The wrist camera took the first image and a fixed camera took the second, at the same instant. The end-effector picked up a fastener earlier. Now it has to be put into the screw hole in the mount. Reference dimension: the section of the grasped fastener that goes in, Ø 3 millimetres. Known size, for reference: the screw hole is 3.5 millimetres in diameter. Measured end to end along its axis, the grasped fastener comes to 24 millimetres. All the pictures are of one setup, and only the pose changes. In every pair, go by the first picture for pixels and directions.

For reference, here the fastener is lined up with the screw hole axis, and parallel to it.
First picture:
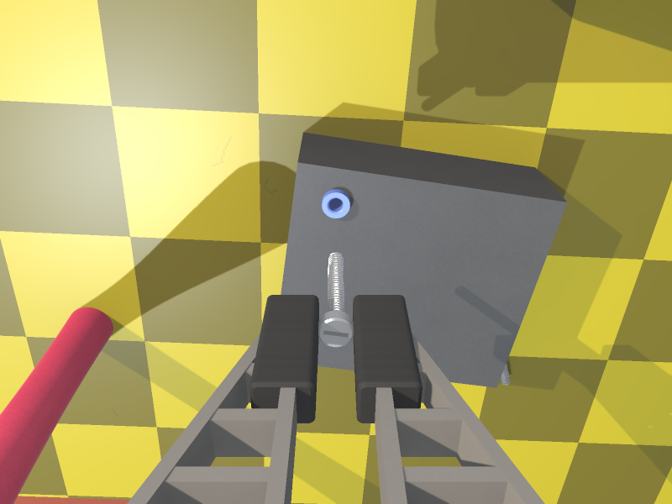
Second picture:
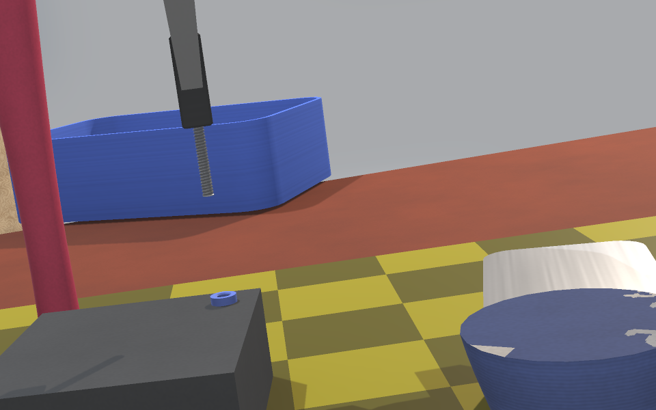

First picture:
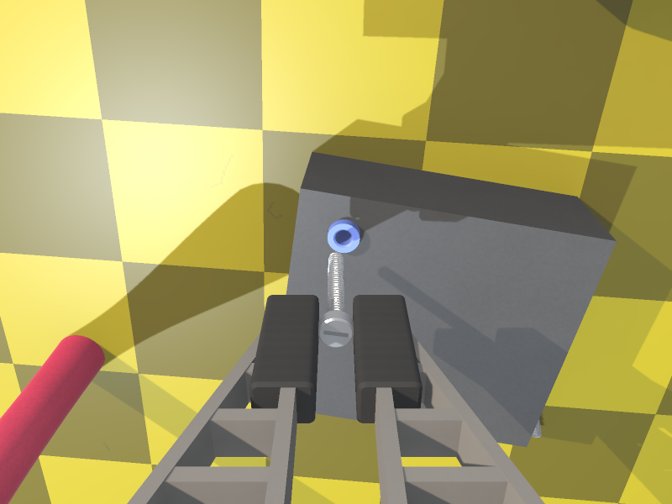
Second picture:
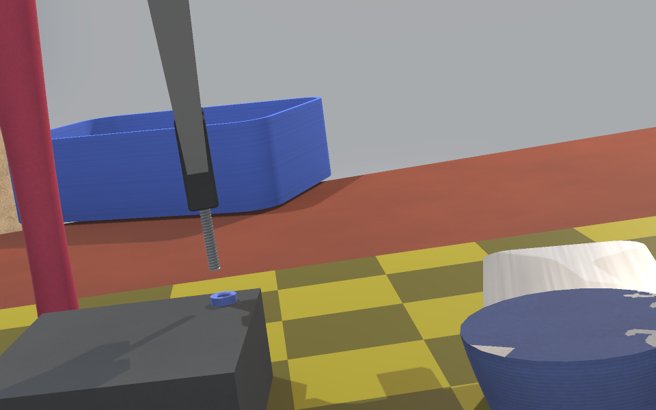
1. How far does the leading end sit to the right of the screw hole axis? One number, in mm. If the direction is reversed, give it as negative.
-1
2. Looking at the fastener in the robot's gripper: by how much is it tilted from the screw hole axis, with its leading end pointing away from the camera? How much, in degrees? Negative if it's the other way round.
-1
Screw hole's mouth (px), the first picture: (343, 238)
